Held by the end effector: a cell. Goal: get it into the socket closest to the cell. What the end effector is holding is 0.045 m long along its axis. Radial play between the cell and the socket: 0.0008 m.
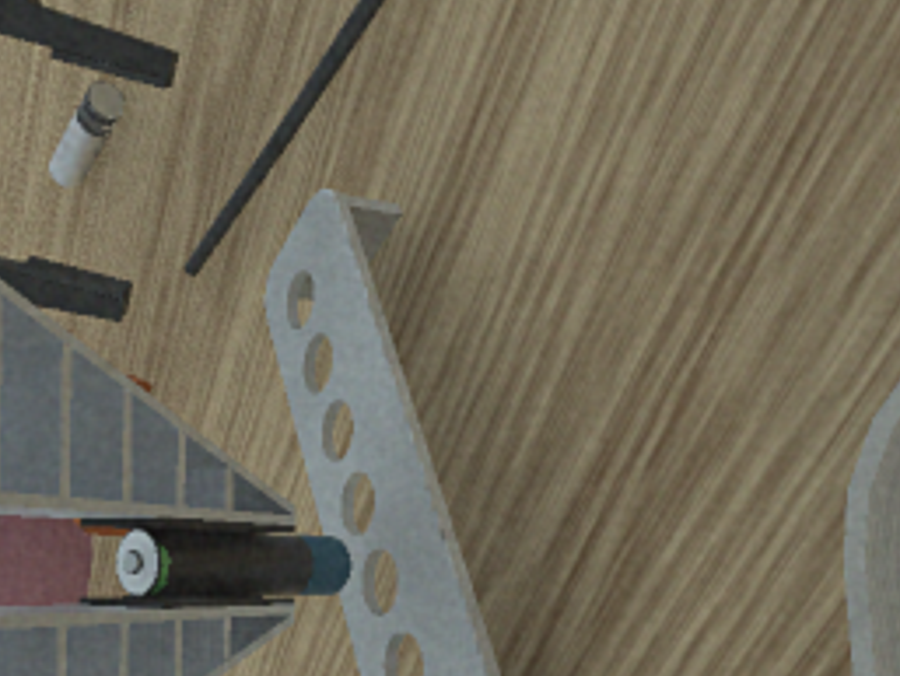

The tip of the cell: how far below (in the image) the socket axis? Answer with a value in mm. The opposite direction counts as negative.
-3

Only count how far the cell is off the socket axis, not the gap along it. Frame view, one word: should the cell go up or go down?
down

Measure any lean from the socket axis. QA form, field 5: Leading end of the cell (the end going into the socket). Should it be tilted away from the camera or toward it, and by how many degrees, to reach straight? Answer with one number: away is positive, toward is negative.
-20°

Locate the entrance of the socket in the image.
[379, 582]

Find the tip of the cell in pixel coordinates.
[329, 565]

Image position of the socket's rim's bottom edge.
[379, 615]

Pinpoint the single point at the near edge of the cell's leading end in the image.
[351, 565]

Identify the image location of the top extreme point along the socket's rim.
[379, 548]

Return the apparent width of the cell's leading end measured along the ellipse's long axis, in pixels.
57 px

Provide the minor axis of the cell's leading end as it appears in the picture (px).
43 px

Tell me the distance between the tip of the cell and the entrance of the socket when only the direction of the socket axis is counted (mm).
10 mm

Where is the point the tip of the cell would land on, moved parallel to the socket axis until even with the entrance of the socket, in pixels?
[376, 566]

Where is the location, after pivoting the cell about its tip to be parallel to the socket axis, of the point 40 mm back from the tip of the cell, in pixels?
[113, 562]
